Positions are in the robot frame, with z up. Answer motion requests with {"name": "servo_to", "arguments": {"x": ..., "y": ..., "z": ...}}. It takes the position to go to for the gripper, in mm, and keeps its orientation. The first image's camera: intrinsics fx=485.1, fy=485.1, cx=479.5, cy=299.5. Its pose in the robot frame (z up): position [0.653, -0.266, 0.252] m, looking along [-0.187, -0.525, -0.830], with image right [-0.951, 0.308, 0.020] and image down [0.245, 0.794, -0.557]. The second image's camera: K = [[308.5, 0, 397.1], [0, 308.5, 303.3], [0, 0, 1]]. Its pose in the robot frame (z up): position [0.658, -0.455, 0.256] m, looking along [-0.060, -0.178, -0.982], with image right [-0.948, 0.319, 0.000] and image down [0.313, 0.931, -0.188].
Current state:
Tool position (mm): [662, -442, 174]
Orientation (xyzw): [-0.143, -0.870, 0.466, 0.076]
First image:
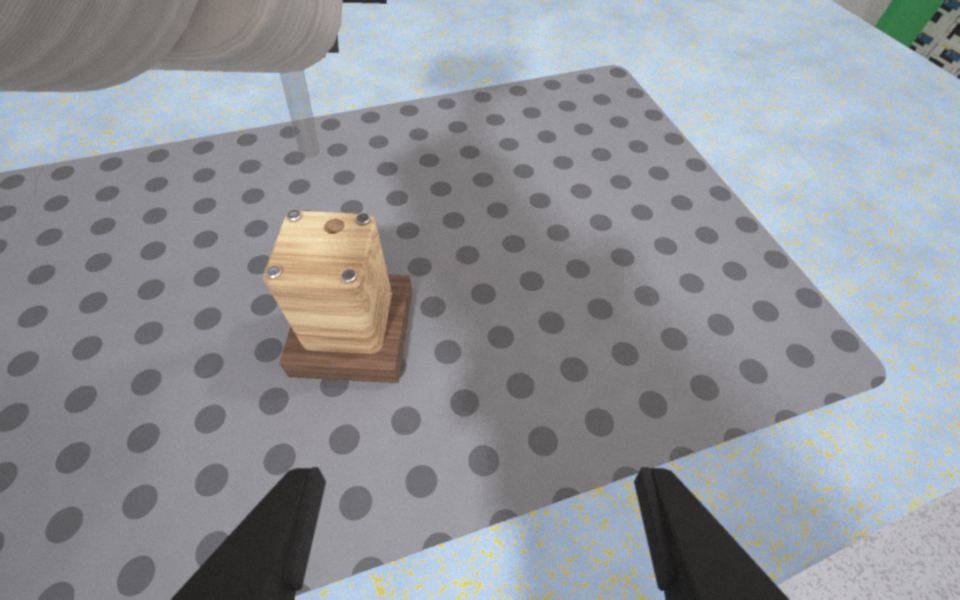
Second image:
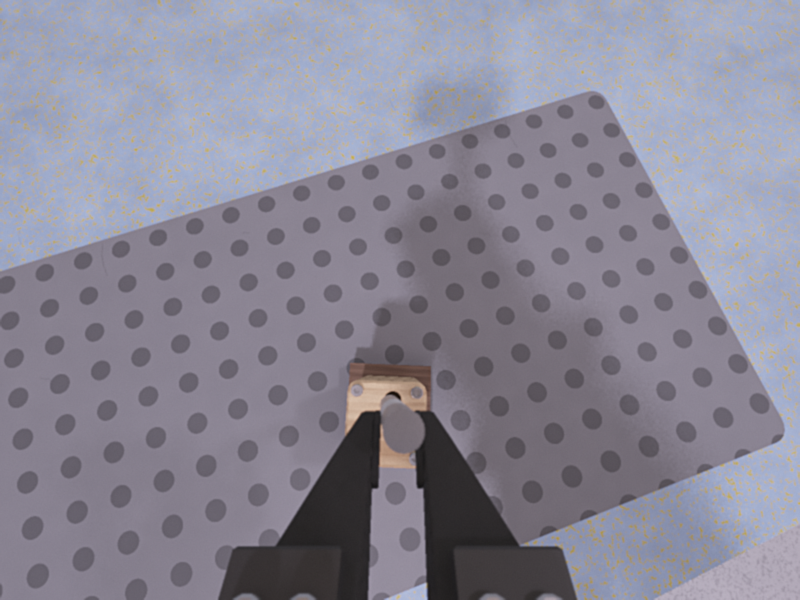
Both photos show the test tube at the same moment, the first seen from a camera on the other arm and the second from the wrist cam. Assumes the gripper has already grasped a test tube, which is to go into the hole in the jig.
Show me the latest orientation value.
[-0.143, -0.870, 0.466, 0.076]
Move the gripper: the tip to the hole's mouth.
{"name": "servo_to", "arguments": {"x": 662, "y": -439, "z": 135}}
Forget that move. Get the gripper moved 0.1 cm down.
{"name": "servo_to", "arguments": {"x": 662, "y": -442, "z": 173}}
